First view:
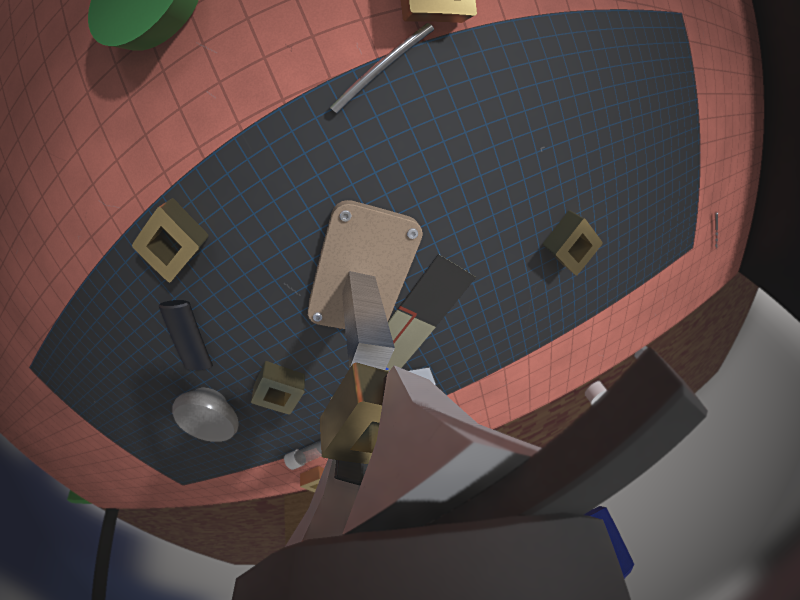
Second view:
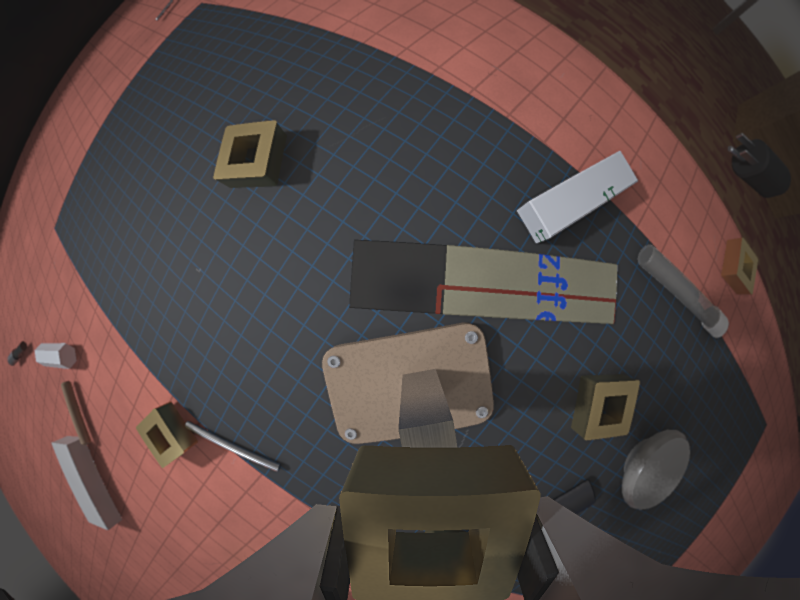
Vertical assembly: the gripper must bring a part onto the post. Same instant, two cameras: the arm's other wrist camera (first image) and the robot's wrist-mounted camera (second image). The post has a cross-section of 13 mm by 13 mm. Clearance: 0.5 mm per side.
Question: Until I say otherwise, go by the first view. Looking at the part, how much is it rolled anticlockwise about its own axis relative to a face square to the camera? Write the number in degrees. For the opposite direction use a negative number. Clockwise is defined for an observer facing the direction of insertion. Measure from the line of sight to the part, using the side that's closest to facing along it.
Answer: -35

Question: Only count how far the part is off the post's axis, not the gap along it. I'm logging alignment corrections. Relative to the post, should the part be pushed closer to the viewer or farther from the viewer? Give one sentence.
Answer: It should be pushed farther from the viewer.

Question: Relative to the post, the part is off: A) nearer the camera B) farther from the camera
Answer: A

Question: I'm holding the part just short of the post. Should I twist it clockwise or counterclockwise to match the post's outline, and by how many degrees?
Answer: Counterclockwise, 11 degrees.

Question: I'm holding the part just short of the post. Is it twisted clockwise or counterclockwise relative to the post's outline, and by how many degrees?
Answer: Clockwise, 11 degrees.

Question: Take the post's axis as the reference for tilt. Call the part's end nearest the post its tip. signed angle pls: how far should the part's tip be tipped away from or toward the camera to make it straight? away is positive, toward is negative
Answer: -2°

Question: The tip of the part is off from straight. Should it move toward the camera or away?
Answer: toward
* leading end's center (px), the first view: (375, 402)
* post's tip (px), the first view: (371, 359)
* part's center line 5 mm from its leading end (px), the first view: (378, 415)
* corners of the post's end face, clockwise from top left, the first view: (358, 342), (394, 348), (383, 373), (349, 369)
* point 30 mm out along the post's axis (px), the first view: (386, 430)
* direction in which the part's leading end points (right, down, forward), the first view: [-0.21, -0.51, 0.83]
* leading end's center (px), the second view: (434, 507)
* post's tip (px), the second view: (430, 448)
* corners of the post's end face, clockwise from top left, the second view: (398, 429), (453, 420), (460, 465), (407, 474)
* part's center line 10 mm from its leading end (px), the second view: (435, 544)
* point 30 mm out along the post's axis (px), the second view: (441, 534)
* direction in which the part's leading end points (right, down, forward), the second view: [0.07, -0.03, 1.00]
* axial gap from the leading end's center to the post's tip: 2.0 cm
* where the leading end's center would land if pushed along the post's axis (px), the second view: (428, 455)
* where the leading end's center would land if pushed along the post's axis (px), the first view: (367, 357)
